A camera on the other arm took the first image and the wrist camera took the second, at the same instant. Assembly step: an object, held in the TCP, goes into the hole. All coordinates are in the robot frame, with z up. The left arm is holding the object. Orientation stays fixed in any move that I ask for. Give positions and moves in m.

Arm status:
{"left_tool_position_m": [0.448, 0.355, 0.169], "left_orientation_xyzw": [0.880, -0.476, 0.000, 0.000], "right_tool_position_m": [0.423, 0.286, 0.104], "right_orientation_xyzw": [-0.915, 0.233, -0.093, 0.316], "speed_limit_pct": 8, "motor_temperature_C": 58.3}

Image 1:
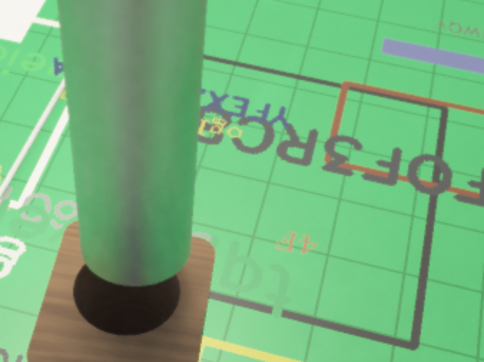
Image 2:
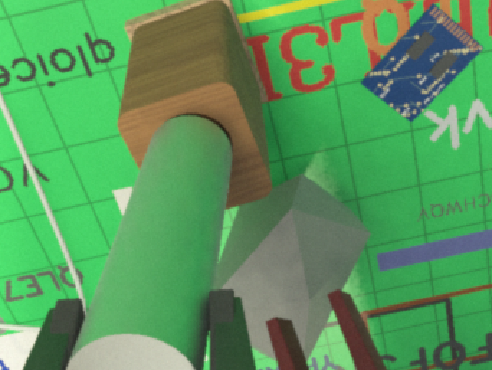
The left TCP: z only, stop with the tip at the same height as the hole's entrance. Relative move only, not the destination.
[0.000, 0.000, -0.012]
